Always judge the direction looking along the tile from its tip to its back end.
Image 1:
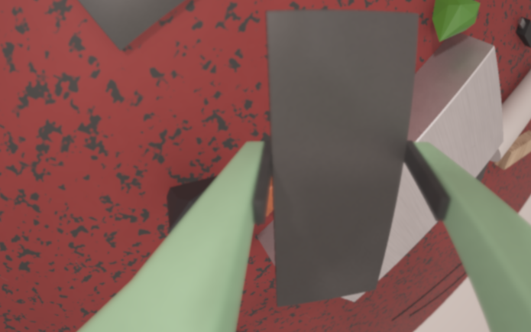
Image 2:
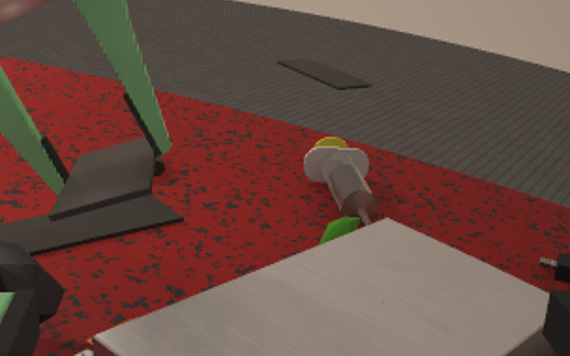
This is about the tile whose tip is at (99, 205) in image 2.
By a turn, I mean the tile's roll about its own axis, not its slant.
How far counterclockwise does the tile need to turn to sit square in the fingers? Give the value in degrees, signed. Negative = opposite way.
12
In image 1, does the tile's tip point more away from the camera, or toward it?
Away
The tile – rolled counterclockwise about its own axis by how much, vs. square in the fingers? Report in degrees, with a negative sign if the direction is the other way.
-12
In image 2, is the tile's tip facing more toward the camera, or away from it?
Toward
